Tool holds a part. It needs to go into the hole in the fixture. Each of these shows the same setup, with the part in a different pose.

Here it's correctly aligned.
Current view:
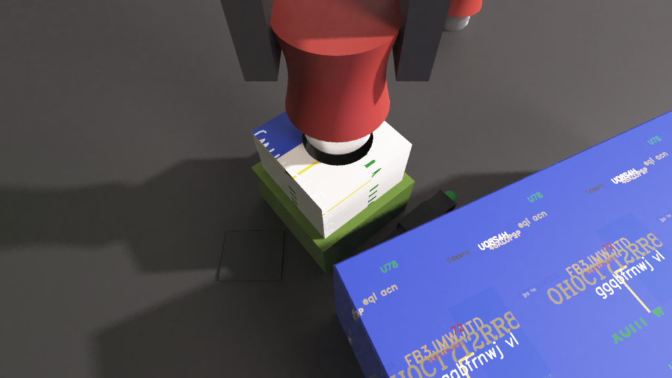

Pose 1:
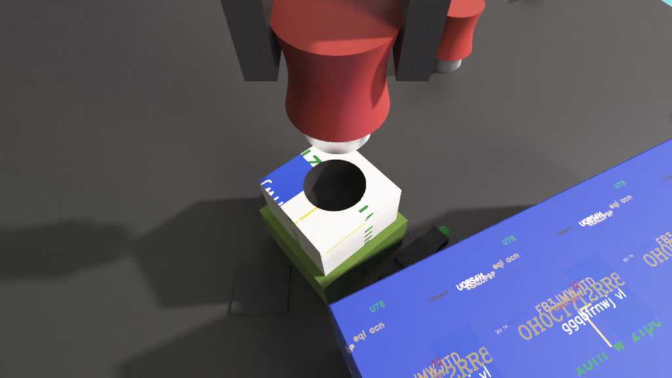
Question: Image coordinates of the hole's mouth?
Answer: (334, 184)
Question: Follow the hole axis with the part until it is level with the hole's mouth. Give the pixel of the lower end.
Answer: (340, 173)

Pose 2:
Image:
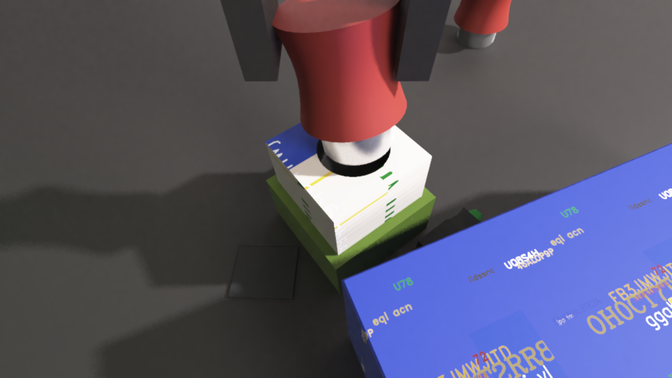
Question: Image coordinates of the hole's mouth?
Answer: (353, 147)
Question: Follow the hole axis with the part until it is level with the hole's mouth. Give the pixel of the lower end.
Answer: (358, 149)

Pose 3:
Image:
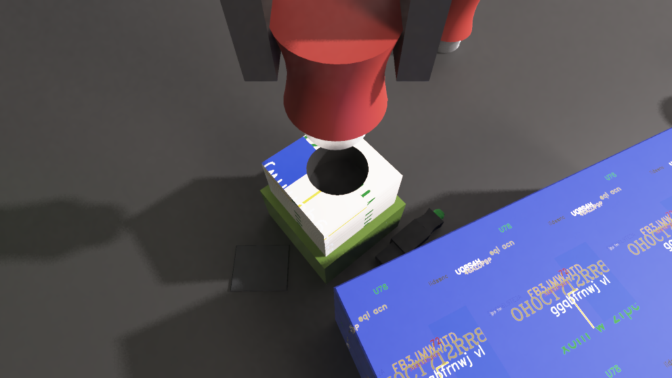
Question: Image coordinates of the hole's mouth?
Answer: (337, 167)
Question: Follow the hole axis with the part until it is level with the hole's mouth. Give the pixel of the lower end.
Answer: (335, 162)

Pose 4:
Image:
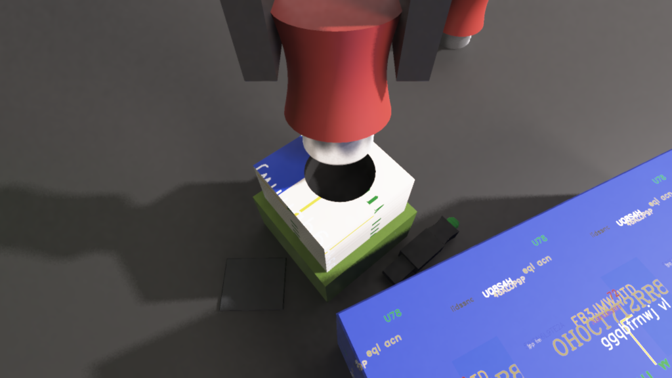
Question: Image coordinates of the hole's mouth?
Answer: (340, 170)
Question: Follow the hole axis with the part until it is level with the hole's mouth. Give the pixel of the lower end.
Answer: (338, 160)

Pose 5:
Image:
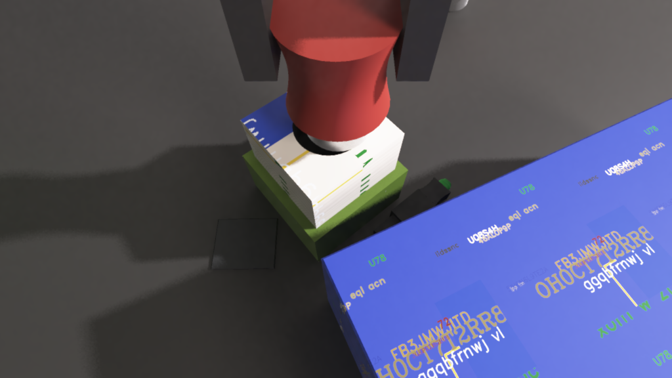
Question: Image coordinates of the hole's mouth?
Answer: (328, 125)
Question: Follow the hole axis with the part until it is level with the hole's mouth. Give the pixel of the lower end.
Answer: (338, 125)

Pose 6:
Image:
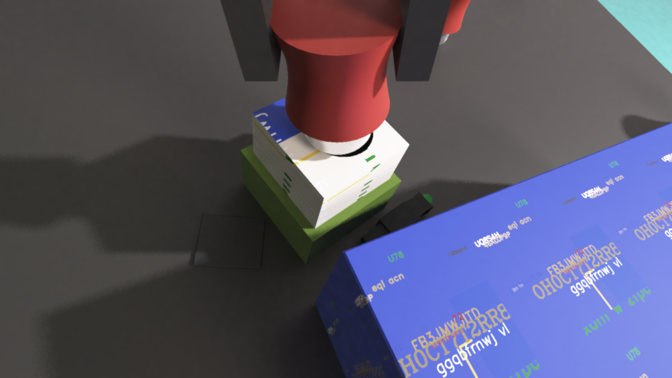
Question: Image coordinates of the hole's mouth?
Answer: (339, 128)
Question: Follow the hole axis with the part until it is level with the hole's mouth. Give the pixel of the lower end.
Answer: (335, 135)

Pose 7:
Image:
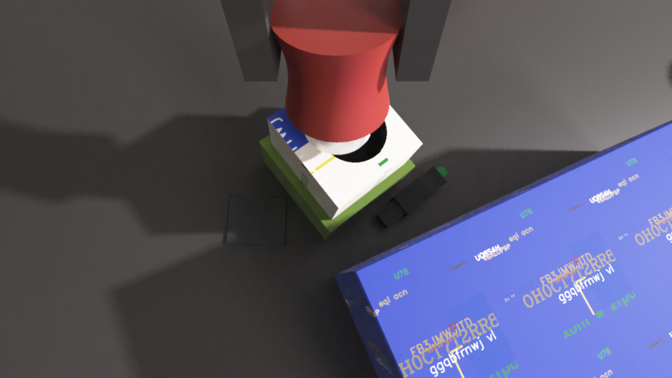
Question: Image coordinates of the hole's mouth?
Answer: (353, 129)
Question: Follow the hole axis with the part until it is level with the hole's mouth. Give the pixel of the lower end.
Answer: (335, 135)
